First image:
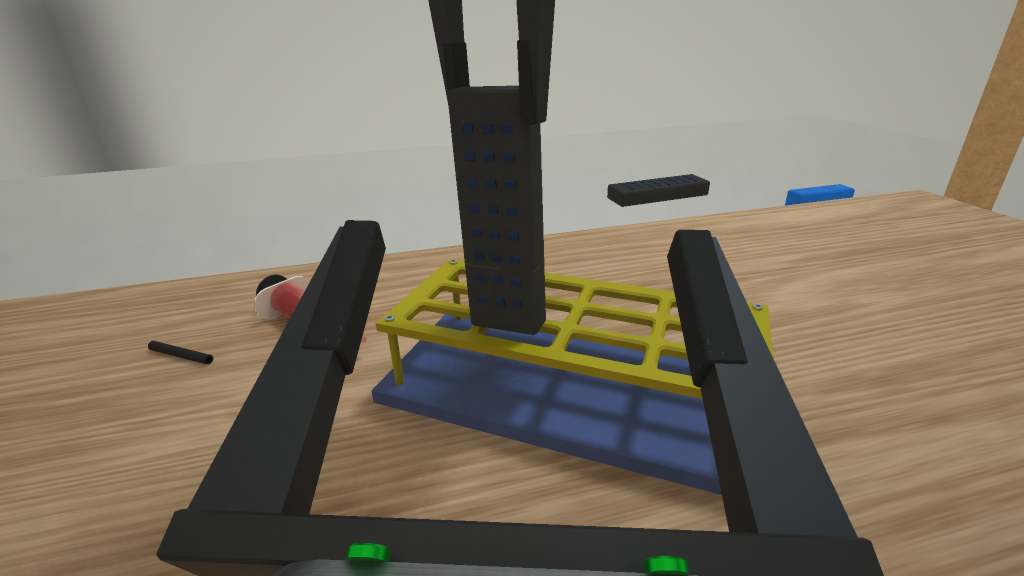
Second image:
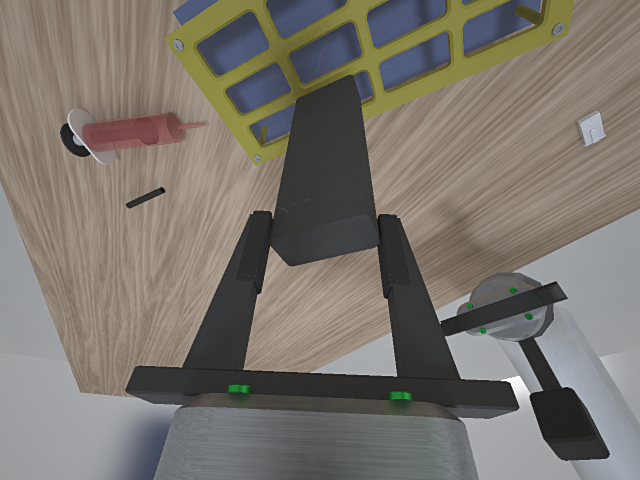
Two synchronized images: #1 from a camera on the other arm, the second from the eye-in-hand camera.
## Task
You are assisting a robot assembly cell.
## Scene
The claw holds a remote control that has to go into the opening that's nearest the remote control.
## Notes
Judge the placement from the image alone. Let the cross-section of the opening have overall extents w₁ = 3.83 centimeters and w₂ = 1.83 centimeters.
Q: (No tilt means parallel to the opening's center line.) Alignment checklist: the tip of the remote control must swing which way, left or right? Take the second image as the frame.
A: left
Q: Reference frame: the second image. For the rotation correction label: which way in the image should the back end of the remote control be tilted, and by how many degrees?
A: Right, 2°
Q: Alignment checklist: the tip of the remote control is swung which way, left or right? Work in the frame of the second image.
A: right
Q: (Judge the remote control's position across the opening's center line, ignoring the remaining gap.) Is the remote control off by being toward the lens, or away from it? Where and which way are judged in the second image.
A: Toward the lens, 1 mm.
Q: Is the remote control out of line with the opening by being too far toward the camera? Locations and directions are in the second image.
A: Yes
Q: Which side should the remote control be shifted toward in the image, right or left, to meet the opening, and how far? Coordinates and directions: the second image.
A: Right, 8 mm
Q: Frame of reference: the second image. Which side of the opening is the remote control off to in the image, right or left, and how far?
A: Left, 8 mm
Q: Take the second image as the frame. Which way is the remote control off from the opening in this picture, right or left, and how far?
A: Left, 8 mm
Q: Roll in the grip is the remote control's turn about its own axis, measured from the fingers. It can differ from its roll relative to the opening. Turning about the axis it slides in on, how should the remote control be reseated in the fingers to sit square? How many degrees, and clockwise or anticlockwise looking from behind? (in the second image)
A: 24 degrees clockwise
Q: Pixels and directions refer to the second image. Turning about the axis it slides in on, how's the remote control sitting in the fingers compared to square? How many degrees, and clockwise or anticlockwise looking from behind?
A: 24 degrees anticlockwise
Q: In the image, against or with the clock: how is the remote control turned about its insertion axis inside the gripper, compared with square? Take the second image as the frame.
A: against the clock
